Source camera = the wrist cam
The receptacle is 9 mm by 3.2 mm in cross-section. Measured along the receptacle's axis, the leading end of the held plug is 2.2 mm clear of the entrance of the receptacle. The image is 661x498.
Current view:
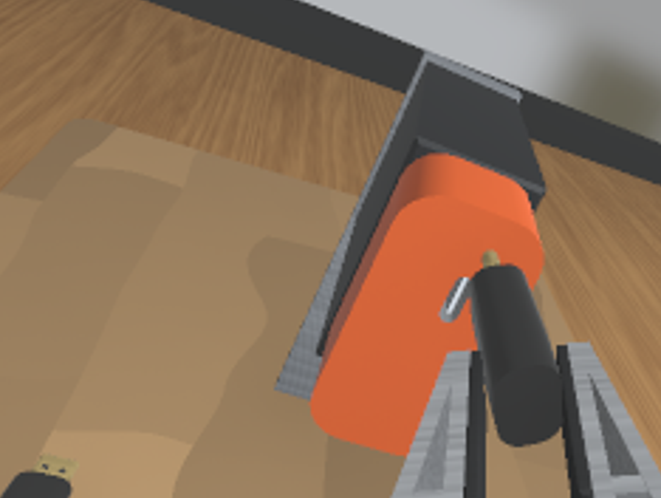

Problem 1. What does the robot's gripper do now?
Swing the held plug's tail end 5 degrees left, pivoting on its tip. Turn it 29 degrees clockwise, as seen from its tail end. Move the held plug 5.7 mm left and 6.0 mm to the far side. Then slide it straight in.

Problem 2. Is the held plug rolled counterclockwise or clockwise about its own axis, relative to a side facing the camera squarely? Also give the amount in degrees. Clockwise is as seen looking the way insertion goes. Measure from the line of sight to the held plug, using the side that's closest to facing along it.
clockwise, 10 degrees
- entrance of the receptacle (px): (456, 299)
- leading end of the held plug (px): (490, 272)
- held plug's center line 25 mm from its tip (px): (522, 383)
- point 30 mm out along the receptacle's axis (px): (458, 446)
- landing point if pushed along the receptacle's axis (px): (490, 264)
